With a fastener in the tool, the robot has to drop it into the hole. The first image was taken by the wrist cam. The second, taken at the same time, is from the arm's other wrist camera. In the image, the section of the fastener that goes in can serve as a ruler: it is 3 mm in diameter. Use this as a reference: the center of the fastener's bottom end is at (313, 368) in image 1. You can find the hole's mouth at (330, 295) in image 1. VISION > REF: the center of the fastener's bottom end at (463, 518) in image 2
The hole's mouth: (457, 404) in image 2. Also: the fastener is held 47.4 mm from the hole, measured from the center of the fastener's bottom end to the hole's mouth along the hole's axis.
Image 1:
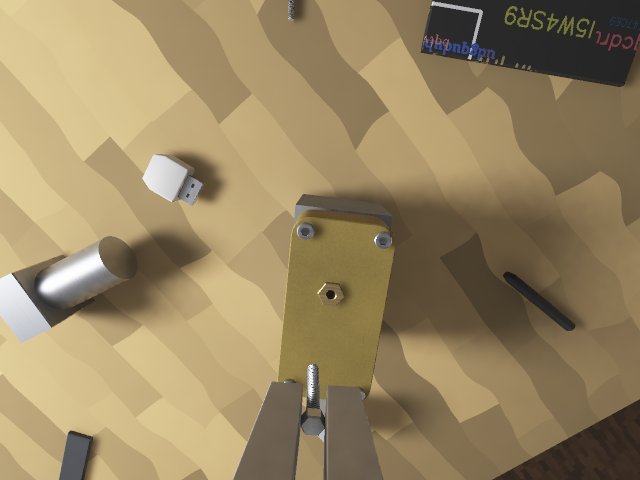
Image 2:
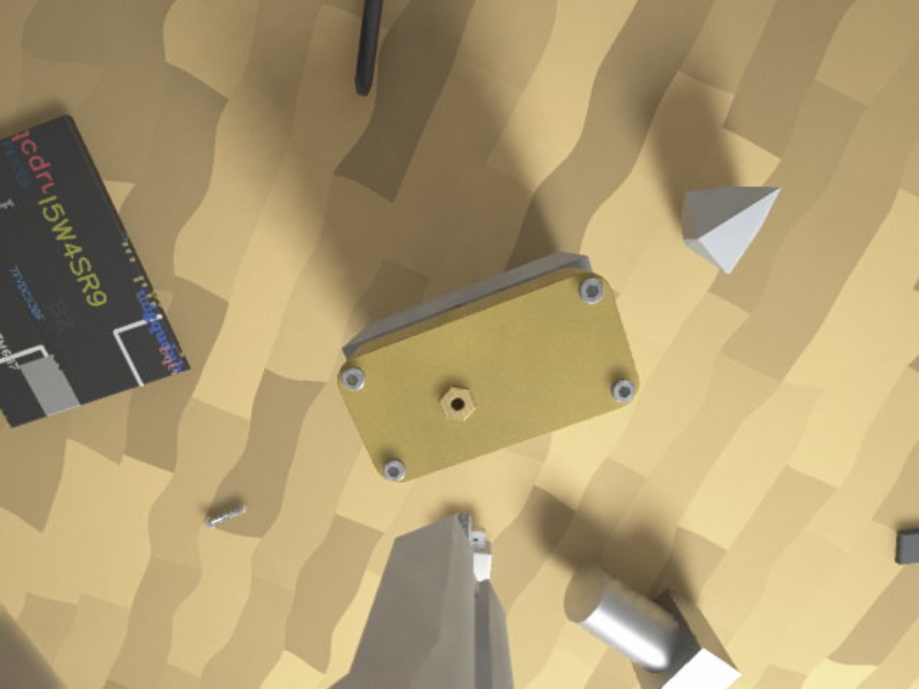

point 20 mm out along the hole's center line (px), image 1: (331, 319)
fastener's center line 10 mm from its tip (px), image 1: (313, 395)
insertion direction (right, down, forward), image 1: [0.03, -0.24, 0.97]
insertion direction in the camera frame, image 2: [0.01, -0.22, 0.97]
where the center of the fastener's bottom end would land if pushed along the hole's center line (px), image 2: (464, 419)
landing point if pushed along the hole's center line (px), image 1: (318, 294)
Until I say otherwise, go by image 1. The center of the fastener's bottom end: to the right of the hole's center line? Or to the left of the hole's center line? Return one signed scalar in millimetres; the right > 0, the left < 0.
-4.8
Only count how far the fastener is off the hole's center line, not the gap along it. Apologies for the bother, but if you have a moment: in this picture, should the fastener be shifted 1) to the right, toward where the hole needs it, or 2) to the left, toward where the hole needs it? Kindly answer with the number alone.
1
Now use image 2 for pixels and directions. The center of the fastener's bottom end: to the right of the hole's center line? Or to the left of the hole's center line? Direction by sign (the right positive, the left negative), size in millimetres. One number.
2.1
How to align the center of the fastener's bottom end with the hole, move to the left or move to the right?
left
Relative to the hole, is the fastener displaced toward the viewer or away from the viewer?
Away from the viewer
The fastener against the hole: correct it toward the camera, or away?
toward the camera
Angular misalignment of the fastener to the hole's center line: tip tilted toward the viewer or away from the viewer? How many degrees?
Can't tell exactly from this view: somewhere between 7° toward and 33° away. I'd look again from closer, or from another side.
